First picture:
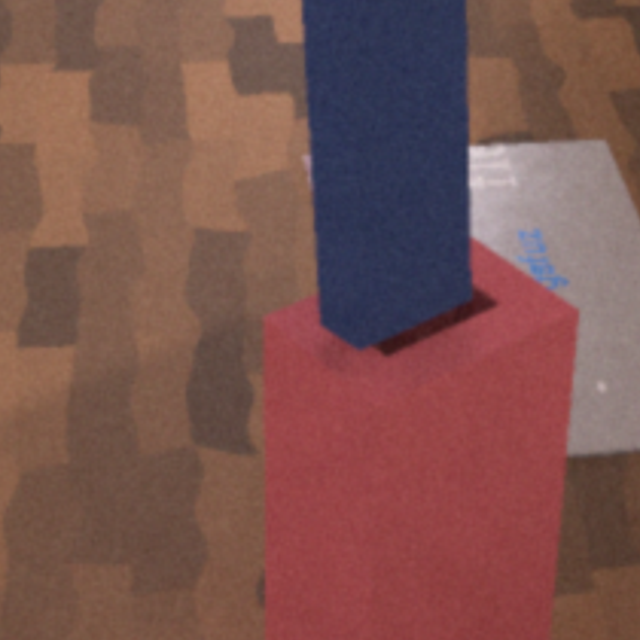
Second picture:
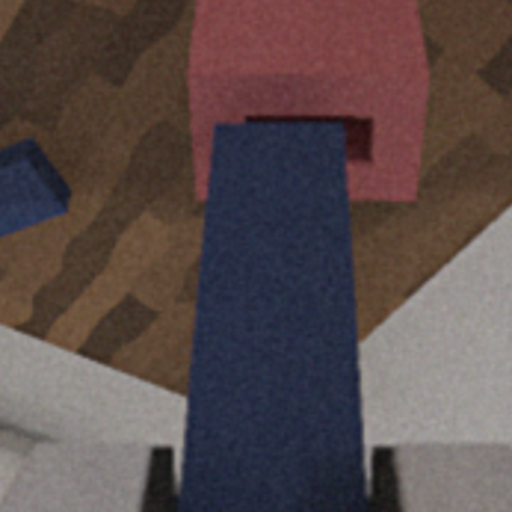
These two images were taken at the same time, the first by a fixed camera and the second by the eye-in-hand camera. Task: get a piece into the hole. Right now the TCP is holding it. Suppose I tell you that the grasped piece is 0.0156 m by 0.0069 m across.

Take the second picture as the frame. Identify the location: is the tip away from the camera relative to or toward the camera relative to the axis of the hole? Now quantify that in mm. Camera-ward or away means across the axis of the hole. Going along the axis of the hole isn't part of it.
Toward, 0.3 mm
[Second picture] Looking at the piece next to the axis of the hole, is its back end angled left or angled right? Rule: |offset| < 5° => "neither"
neither
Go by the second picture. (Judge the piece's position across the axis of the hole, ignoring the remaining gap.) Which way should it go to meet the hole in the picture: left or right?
Right
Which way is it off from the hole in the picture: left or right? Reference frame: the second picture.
Left
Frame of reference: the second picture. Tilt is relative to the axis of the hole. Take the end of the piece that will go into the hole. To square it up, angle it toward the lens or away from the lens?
Toward the lens
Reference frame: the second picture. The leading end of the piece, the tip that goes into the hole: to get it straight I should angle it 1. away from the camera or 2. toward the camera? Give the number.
2
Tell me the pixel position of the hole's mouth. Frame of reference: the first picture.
(422, 313)
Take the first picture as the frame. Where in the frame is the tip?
(396, 312)
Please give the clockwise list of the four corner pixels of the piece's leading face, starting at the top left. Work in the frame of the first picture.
(320, 325), (431, 275), (472, 299), (359, 351)
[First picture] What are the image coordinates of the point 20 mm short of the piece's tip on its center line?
(390, 148)
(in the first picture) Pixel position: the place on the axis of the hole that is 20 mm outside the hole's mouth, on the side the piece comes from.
(429, 158)
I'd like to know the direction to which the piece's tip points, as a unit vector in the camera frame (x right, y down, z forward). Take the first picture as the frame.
[0.02, 0.88, 0.48]
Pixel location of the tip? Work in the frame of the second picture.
(278, 145)
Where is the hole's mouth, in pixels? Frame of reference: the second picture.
(307, 139)
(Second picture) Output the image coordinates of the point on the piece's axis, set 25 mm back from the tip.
(276, 274)
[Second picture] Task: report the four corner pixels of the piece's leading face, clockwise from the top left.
(214, 122), (343, 122), (341, 169), (216, 169)
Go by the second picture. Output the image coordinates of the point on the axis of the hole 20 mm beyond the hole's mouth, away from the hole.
(309, 250)
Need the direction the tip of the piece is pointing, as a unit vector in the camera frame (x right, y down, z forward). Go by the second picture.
[0.01, -0.76, 0.65]
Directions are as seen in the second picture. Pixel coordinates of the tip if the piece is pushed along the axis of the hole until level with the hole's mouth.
(278, 138)
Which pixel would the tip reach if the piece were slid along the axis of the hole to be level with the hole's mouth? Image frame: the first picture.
(396, 323)
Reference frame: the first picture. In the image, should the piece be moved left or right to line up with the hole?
Right
